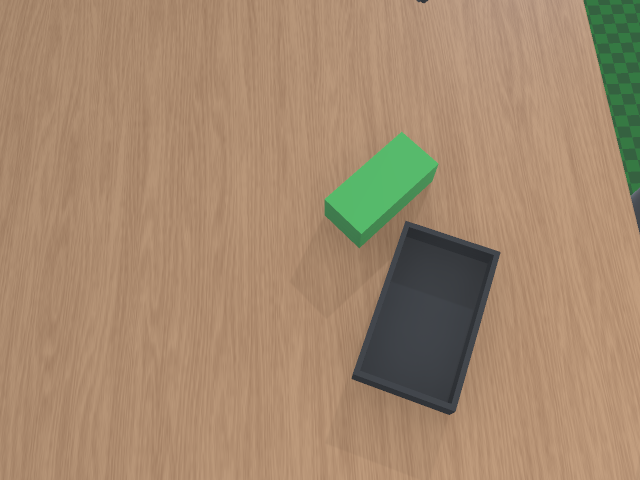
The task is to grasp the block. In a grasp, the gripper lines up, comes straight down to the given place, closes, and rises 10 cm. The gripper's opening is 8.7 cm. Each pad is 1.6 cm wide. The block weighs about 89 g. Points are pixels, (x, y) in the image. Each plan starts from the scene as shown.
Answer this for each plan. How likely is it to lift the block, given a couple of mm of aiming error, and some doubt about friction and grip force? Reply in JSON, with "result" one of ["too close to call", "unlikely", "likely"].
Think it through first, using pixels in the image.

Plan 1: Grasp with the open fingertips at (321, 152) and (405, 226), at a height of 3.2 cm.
Way in: clear.
Between the pads: nothing. They close 0.2 cm short of it.
Answer: {"result": "unlikely"}

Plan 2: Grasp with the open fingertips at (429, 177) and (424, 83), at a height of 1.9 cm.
Way in: a finger hits the block at (421, 171).
Answer: {"result": "unlikely"}
